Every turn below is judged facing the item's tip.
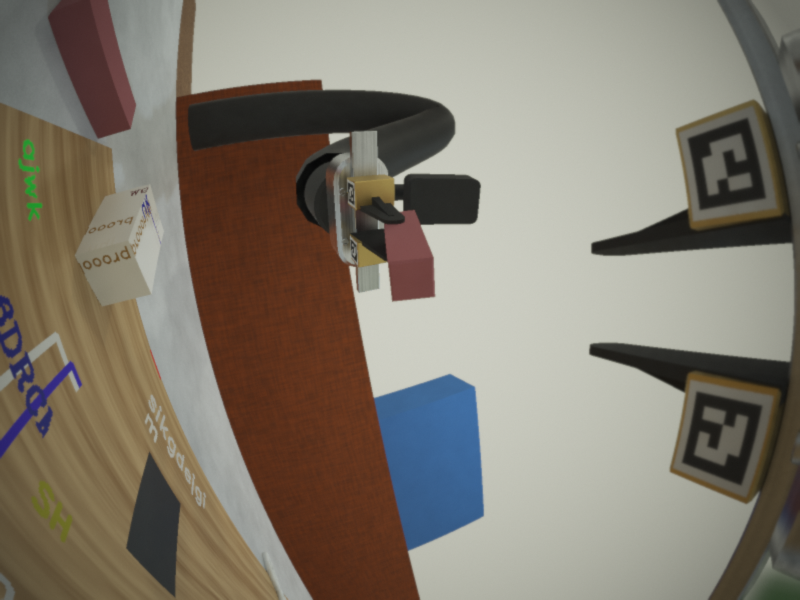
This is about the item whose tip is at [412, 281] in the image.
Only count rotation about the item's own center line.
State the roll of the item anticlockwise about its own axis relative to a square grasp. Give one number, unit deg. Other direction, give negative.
5
